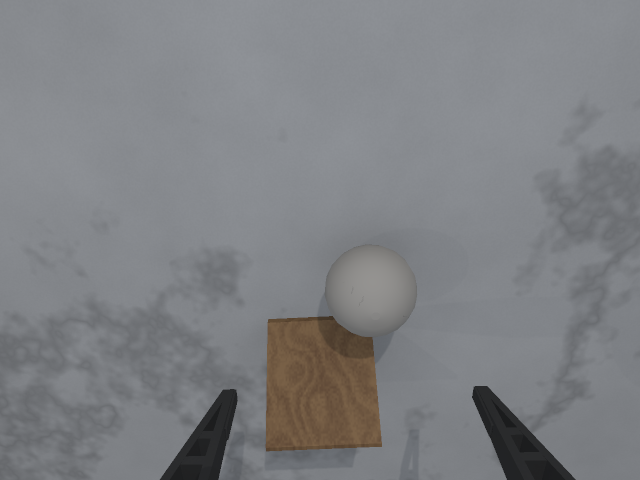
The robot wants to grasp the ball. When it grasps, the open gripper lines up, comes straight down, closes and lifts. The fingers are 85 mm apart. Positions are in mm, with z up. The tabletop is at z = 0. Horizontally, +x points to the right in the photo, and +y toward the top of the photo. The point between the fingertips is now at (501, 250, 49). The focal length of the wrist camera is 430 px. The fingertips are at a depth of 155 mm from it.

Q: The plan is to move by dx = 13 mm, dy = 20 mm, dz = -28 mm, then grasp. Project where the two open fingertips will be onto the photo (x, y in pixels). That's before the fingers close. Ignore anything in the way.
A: (277, 305) and (488, 302)

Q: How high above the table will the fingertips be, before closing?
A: 21 mm

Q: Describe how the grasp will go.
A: It's held firmly, and lifts cleanly.
